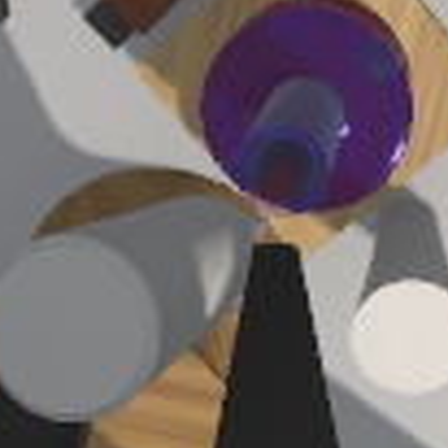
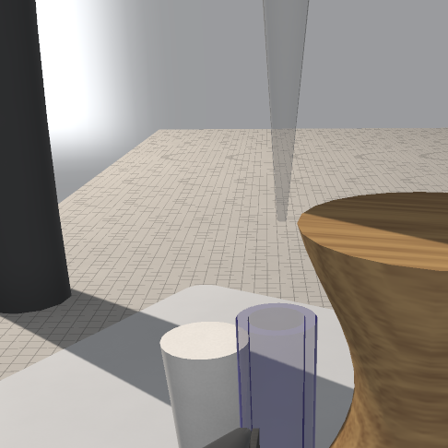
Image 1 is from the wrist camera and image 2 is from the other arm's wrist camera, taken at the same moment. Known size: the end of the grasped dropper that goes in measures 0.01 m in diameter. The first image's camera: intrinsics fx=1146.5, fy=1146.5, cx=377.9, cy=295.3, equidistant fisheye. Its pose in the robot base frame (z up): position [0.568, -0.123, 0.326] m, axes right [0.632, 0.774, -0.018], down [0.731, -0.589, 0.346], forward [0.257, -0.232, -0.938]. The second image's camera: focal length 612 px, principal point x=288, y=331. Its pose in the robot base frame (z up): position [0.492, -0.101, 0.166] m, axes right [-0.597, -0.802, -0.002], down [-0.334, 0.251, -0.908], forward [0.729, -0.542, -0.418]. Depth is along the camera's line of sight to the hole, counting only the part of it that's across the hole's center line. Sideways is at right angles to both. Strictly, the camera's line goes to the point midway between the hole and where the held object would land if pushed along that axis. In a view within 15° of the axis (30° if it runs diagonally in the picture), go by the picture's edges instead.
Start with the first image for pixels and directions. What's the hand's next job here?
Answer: Swing the grasped dropper's tail end 6° right and 10° away from the camera, pivoting on its tip. Move the grasped dropper 3.9 mm towards the camera. Then guide it straight in.
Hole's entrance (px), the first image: x=281, y=171
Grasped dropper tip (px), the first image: x=264, y=221
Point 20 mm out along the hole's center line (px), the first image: x=270, y=198
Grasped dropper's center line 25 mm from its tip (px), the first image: x=239, y=234
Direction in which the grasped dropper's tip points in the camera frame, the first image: [0.05, -0.15, 0.99]
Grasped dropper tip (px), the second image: x=281, y=219
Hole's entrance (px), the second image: x=276, y=318
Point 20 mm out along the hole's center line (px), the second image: x=275, y=231
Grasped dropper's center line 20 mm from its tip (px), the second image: x=283, y=126
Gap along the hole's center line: 21.6 mm
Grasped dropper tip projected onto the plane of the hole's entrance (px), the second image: x=282, y=312
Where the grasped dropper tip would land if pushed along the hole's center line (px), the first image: x=276, y=189
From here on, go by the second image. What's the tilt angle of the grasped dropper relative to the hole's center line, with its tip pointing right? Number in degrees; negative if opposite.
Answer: -1
